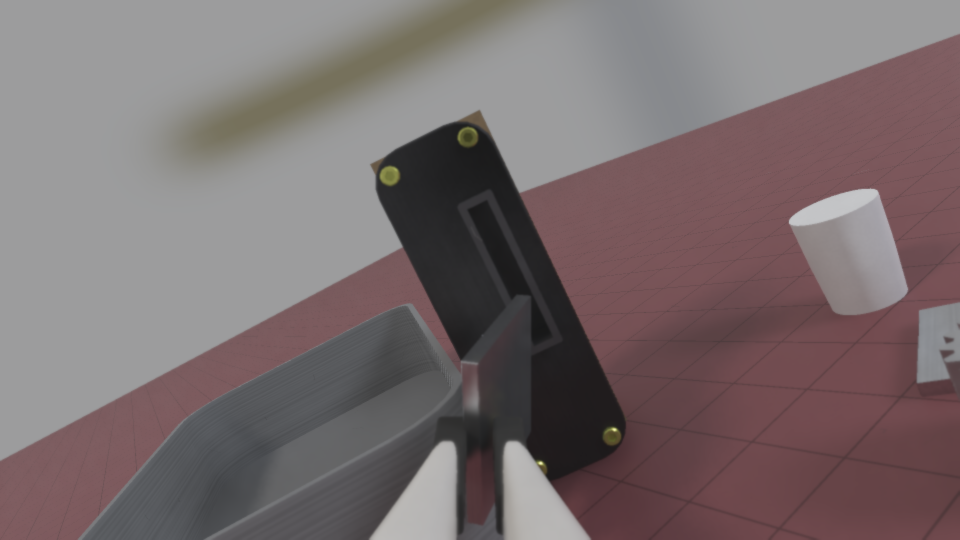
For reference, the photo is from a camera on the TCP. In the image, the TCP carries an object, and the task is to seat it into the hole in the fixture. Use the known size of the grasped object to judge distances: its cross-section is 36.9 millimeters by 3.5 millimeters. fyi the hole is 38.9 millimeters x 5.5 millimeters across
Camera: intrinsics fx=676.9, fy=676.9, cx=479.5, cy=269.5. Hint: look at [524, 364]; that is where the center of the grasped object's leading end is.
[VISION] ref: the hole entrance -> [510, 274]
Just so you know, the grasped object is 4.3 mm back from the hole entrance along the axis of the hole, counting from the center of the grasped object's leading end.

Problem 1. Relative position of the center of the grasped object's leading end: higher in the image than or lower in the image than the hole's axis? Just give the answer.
Lower
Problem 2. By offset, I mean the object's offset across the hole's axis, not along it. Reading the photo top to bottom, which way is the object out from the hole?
Toward the bottom
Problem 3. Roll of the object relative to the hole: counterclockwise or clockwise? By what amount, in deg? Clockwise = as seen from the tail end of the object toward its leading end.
Clockwise, 26 deg
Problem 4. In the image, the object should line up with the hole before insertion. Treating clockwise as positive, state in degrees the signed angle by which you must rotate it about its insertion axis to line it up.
-26°
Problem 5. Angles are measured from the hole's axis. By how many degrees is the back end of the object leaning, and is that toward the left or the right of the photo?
19°, toward the left.
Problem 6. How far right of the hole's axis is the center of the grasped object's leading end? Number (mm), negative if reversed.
3.3
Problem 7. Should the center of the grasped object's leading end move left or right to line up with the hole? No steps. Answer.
Left
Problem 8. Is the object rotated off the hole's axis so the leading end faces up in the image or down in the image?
Up
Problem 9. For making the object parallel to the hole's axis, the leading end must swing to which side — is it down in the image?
Yes
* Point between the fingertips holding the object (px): [479, 433]
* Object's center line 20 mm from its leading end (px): [500, 402]
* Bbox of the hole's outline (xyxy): [467, 199, 553, 346]
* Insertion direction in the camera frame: [0.00, -0.16, 0.99]
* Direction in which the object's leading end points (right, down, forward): [0.33, -0.30, 0.90]
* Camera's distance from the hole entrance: 17.0 cm
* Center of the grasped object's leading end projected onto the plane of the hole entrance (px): [523, 359]
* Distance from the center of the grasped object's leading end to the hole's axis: 22.4 mm
